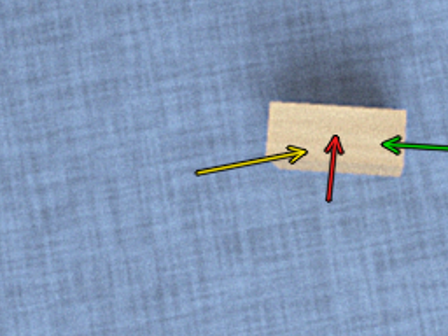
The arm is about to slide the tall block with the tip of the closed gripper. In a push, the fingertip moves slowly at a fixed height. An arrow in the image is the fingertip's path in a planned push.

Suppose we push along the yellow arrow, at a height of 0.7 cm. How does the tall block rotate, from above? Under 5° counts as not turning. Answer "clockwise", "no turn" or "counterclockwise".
no turn
